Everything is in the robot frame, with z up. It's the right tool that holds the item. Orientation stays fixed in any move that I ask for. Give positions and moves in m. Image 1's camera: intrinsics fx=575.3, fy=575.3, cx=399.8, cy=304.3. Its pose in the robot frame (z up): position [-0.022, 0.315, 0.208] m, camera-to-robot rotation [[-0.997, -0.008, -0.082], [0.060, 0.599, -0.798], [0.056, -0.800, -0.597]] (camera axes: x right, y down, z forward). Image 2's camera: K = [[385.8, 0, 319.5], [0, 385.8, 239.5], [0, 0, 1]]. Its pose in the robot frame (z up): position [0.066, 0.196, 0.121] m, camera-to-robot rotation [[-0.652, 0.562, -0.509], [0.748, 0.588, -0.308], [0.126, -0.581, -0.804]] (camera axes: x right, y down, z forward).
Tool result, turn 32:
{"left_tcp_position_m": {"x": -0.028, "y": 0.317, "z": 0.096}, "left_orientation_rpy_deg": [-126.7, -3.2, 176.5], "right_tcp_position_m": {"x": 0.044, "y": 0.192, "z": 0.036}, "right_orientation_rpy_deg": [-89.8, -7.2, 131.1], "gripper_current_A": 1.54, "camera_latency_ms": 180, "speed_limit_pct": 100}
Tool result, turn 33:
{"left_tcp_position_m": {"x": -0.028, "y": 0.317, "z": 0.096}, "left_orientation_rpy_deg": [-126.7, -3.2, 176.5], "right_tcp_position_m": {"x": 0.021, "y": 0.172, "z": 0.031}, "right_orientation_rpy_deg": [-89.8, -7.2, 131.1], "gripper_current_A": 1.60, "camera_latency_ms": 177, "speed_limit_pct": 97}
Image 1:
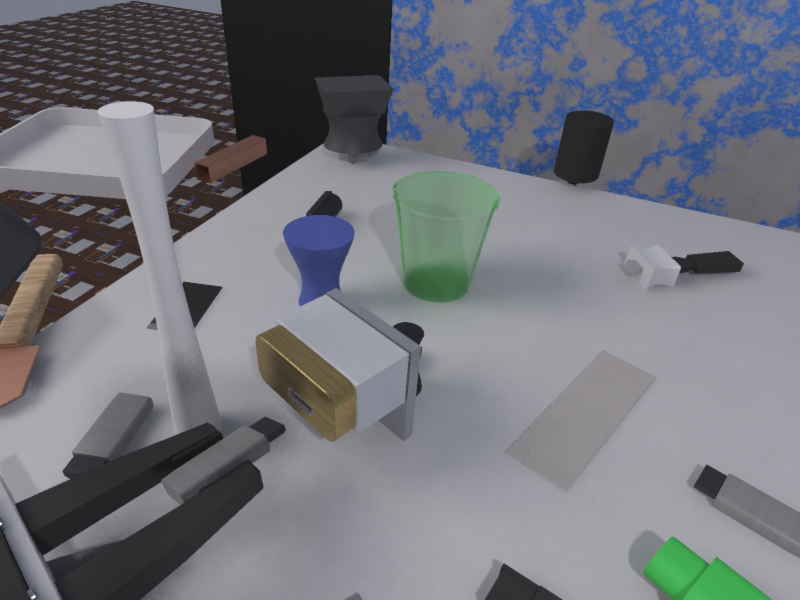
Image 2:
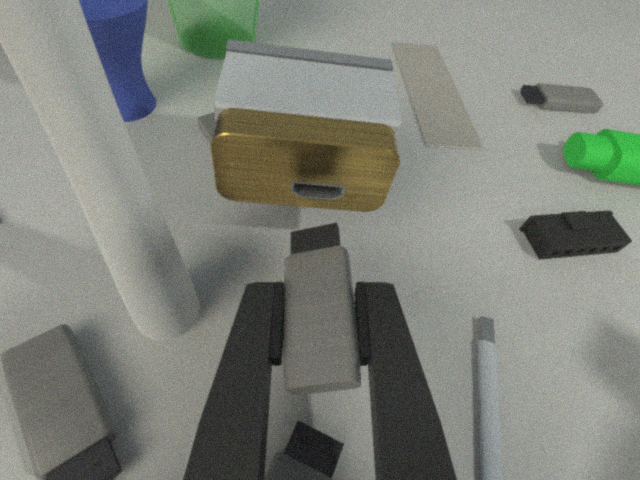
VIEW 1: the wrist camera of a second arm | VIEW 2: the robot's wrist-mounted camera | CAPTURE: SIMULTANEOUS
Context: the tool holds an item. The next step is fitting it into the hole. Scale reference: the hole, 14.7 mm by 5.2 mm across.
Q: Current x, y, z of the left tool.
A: {"x": -0.028, "y": 0.317, "z": 0.096}
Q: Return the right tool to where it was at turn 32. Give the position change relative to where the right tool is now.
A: {"x": 0.023, "y": 0.020, "z": 0.005}
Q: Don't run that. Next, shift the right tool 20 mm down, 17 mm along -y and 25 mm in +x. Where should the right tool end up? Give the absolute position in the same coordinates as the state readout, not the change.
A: {"x": 0.046, "y": 0.155, "z": 0.011}
